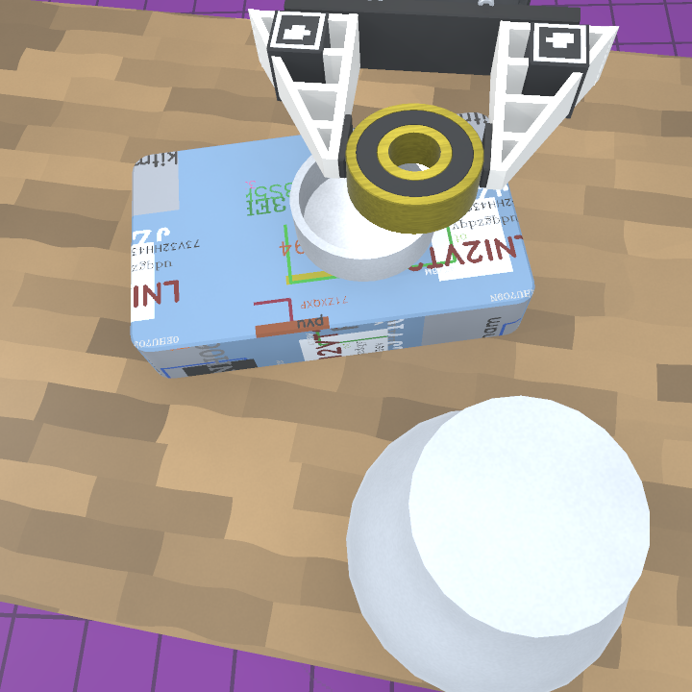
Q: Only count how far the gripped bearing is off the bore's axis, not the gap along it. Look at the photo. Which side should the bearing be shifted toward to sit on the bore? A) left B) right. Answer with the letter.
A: A
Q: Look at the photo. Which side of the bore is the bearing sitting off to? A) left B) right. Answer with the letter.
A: B
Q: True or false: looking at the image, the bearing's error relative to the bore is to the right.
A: True
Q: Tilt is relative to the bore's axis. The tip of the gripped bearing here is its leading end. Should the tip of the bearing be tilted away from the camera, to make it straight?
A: Yes
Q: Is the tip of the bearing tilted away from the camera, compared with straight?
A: No
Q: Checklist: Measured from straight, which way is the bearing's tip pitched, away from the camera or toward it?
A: The tip is pitched 5.1° toward the camera.
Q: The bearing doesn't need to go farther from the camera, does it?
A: No, it doesn't.
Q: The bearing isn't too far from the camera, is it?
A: Yes, it is.
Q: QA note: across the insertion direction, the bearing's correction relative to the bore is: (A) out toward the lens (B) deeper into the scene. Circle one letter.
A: A
